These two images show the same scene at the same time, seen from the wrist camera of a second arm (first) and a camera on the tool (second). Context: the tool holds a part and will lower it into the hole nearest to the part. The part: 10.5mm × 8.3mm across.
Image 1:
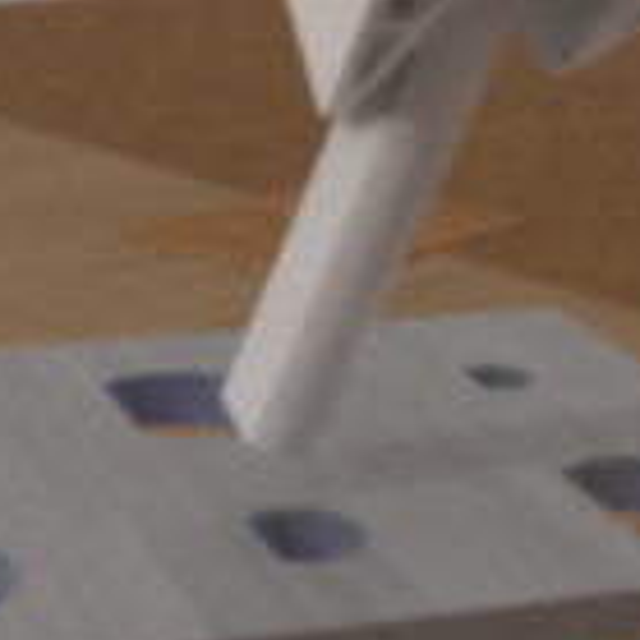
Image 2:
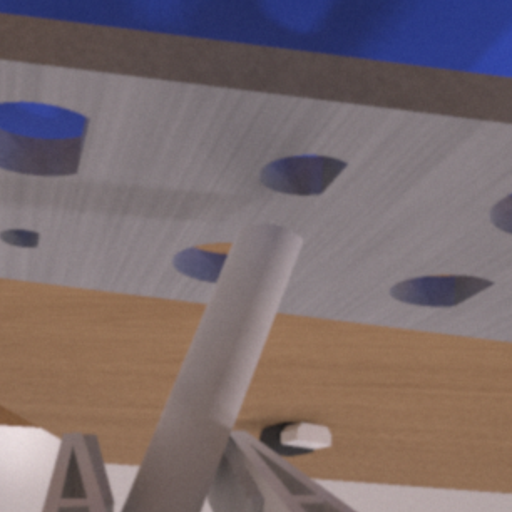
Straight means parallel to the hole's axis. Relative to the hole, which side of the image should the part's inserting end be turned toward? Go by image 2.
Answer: Left
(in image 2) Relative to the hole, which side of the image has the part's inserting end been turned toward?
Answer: Right
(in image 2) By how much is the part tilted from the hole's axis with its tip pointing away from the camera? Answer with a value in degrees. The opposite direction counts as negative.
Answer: 16
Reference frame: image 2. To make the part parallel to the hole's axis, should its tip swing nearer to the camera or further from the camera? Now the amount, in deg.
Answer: 16° nearer
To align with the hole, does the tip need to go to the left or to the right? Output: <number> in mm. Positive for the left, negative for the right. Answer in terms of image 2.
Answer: -4
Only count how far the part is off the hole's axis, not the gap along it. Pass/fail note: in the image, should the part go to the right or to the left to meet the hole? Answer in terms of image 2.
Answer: To the right
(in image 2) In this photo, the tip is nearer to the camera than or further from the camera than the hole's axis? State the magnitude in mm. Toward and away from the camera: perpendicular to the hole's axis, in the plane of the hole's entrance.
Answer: 11 mm further
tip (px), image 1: [262, 429]
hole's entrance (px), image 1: [301, 534]
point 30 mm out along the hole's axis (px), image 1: [313, 179]
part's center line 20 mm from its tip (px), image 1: [350, 227]
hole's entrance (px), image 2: [306, 176]
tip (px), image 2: [272, 246]
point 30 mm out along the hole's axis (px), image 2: [295, 401]
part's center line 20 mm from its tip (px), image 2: [227, 361]
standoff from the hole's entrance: 5 mm
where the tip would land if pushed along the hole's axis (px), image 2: [274, 210]
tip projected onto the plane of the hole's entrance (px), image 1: [261, 486]
